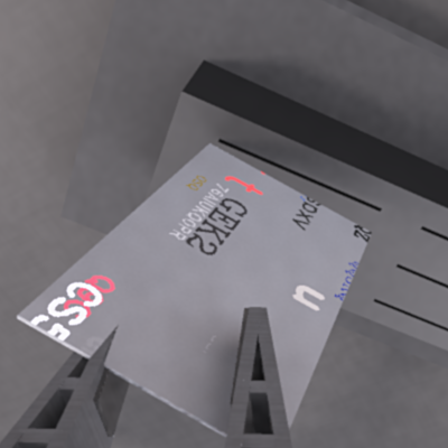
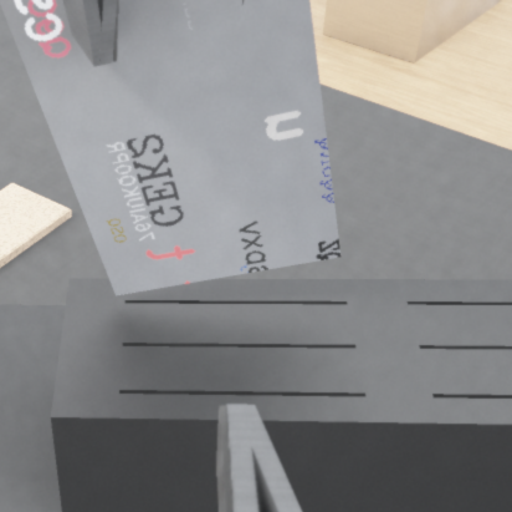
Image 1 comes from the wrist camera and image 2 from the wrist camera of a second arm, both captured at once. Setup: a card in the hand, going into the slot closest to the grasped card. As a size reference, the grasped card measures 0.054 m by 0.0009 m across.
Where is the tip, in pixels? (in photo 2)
(225, 276)
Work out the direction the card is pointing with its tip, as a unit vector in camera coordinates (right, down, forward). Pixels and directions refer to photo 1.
[0.33, -0.54, 0.77]
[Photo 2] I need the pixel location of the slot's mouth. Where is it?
(234, 302)
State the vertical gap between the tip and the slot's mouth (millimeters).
9.2
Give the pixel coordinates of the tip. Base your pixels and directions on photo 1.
(289, 188)
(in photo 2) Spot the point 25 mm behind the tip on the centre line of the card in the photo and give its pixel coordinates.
(205, 198)
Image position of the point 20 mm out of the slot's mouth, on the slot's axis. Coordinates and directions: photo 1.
(299, 205)
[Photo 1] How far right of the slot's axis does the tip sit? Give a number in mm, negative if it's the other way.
-3.1
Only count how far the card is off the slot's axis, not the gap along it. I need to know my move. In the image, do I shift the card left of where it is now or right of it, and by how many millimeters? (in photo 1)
Right of it, 3.1 mm
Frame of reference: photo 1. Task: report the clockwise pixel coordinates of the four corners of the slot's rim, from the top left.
(222, 139), (378, 207), (377, 210), (221, 143)
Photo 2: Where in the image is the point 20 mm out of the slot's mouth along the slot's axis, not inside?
(239, 236)
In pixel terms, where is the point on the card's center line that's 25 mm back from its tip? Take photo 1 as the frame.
(260, 229)
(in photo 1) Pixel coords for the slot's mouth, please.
(301, 176)
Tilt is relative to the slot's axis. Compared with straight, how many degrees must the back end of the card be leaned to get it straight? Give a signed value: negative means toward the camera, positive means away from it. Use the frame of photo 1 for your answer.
-3°
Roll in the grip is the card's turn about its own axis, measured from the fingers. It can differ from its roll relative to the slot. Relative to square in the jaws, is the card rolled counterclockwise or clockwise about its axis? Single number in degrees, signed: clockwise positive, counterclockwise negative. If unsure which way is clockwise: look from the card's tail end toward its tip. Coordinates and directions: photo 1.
25
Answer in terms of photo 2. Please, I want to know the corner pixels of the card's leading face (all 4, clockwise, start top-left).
(121, 292), (334, 255), (334, 258), (121, 295)
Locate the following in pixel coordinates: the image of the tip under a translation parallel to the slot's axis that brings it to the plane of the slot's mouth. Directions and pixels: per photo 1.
(291, 175)
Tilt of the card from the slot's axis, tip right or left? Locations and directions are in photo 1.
Right
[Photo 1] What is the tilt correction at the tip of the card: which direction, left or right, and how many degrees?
Left, 15°
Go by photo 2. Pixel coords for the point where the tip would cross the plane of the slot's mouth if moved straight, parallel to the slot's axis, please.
(223, 305)
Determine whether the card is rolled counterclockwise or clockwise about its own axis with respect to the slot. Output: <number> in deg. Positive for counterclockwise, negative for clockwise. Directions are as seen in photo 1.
0
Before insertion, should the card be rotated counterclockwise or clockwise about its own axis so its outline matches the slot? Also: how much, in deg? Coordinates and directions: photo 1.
0 degrees
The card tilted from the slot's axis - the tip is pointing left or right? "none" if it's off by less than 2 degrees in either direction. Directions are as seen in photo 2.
Right
